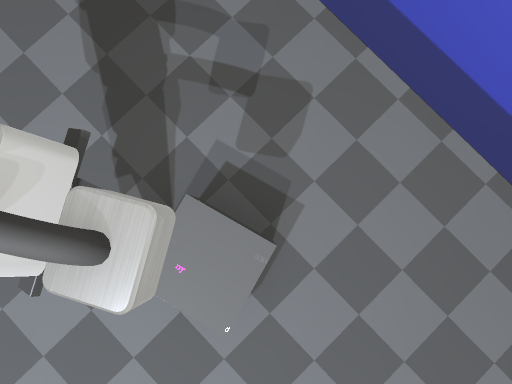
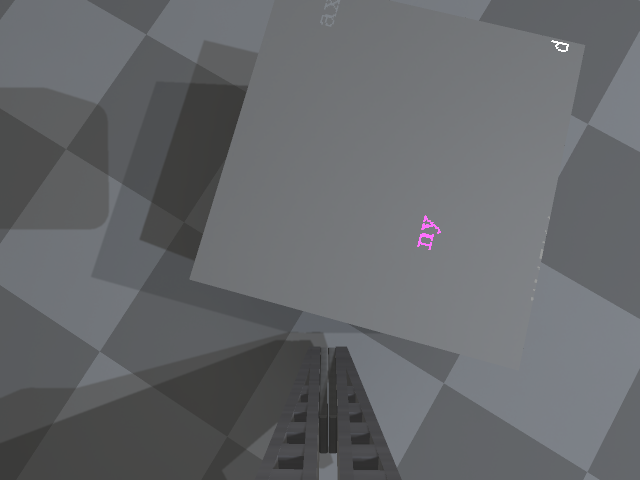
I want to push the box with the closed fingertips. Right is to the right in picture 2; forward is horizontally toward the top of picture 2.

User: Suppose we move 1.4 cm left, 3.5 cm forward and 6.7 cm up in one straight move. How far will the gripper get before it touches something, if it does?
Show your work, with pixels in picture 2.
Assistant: Path of the gripper's tip: [327, 363] to [246, 240]
Height above the table: 0.9 cm to 7.5 cm
After 3.0 cm, a finger hits the box at [332, 312].
Answer: About 3.0 cm
